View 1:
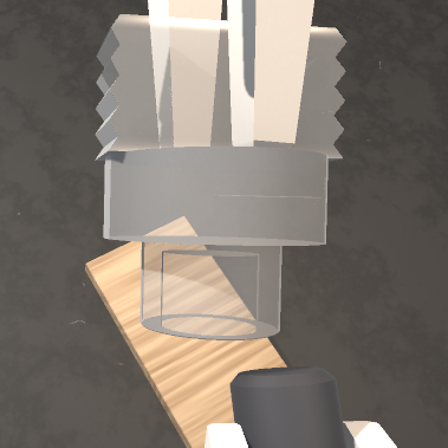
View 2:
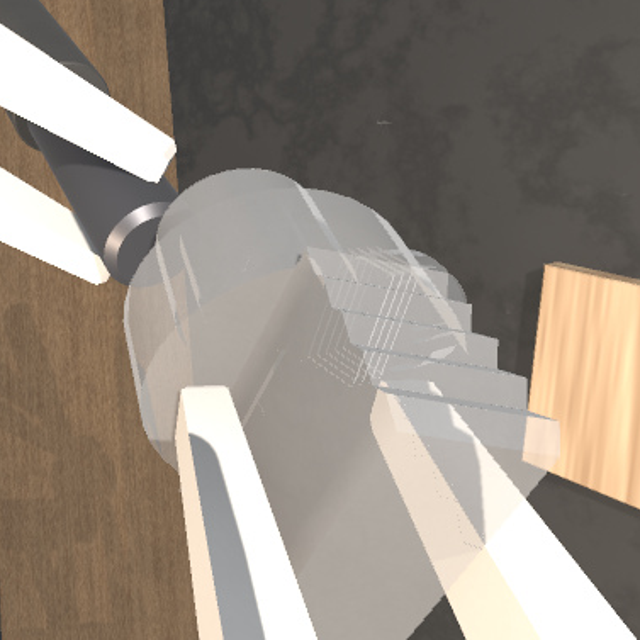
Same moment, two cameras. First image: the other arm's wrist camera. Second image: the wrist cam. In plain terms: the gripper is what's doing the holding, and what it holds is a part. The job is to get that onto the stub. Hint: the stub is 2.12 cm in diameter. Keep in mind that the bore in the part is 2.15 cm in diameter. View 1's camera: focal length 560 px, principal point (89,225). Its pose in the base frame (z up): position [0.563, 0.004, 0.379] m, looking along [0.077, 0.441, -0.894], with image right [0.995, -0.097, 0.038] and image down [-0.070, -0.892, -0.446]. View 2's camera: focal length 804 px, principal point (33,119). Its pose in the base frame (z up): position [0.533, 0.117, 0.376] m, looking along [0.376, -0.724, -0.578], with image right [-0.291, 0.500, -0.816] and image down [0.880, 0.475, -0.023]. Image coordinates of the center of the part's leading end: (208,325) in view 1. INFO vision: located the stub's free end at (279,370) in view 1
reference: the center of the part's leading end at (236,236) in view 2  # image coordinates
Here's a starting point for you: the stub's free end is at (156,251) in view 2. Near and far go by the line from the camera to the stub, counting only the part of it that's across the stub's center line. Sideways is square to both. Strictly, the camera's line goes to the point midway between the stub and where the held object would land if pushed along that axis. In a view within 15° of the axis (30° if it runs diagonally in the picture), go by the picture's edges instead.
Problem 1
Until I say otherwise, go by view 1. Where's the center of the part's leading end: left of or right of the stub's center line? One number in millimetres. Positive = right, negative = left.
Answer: -13.8

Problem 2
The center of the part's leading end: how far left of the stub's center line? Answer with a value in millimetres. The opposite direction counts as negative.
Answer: 13.8

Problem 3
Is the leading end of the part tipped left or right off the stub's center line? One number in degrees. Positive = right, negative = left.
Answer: -9

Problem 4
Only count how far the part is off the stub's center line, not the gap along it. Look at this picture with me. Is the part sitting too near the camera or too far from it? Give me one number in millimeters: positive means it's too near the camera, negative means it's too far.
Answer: -3.6 mm

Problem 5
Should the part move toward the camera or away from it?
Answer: toward

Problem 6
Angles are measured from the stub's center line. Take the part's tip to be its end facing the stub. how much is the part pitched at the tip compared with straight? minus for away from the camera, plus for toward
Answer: -10°
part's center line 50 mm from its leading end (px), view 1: (213,103)
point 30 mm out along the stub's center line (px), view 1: (260,231)
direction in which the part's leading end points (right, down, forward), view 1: [-0.02, 1.00, 0.02]
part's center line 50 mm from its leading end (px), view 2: (333,464)
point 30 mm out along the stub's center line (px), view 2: (226,356)
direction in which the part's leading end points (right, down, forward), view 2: [-0.04, -0.49, 0.87]
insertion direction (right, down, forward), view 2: [-0.26, -0.45, 0.85]
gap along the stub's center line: 10.5 mm
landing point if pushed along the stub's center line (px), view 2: (211,206)
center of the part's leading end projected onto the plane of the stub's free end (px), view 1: (214,373)
